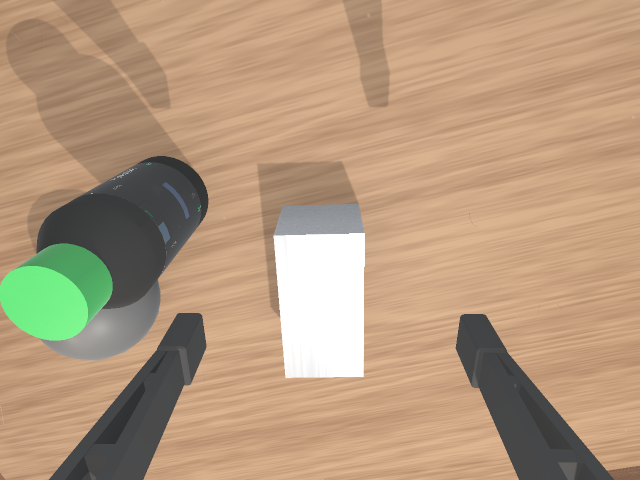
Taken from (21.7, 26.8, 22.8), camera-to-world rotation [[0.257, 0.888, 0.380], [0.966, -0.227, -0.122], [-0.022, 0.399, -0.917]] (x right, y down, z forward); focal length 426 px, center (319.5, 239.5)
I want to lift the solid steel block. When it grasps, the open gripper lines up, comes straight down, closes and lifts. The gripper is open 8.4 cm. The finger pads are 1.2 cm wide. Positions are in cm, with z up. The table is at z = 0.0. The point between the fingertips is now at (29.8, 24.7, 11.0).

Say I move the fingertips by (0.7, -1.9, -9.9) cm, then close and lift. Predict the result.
It swings in the fingers, since they grip too far from its center of mass.

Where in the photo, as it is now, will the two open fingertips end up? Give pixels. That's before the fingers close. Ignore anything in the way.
(224, 243) and (375, 243)

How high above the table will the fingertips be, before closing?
1.1 cm

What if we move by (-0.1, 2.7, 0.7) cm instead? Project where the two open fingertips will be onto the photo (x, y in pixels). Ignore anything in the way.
(279, 323) and (551, 324)

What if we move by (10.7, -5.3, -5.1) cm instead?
(209, 450) and (361, 452)
